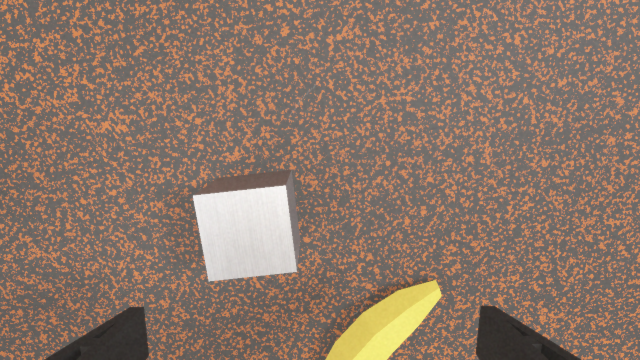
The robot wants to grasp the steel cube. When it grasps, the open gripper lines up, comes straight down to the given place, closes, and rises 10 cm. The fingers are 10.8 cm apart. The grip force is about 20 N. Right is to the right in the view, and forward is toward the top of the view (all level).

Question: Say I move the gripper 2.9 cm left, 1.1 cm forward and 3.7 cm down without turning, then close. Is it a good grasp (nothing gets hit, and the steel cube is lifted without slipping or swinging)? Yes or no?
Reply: Yes

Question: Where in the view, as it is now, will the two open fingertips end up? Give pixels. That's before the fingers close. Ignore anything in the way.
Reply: (115, 254) and (371, 253)

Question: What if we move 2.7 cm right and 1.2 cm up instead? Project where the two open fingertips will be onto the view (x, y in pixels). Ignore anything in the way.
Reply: (222, 355) and (587, 352)

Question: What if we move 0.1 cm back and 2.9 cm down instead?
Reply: (180, 289) and (445, 289)

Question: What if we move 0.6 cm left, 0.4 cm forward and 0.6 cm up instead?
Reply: (117, 331) and (470, 329)
